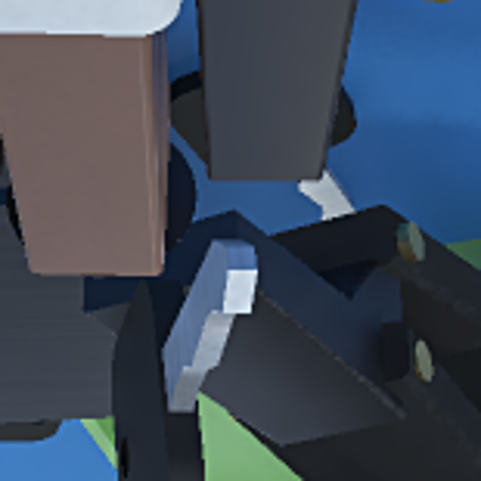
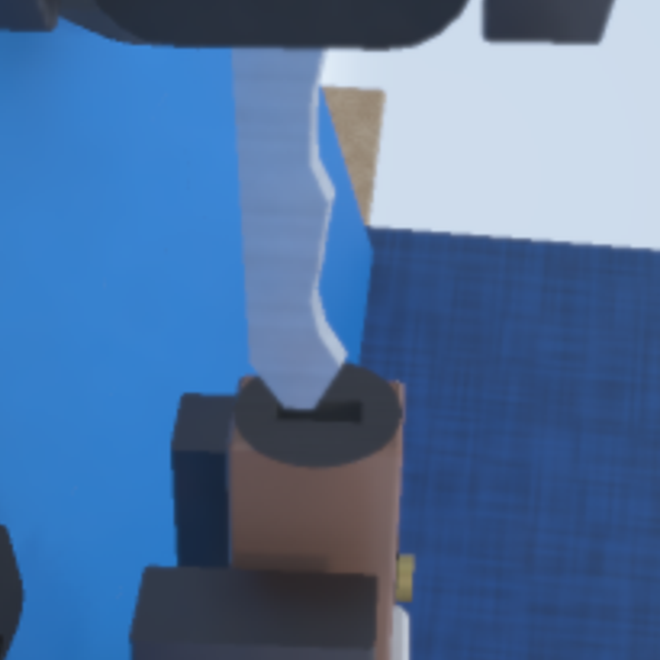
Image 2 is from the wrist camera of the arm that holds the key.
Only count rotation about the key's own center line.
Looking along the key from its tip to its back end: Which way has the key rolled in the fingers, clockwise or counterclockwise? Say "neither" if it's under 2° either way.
Counterclockwise
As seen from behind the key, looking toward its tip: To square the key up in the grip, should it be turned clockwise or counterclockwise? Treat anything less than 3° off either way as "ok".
Counterclockwise
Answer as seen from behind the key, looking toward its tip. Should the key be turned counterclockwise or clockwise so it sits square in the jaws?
Counterclockwise
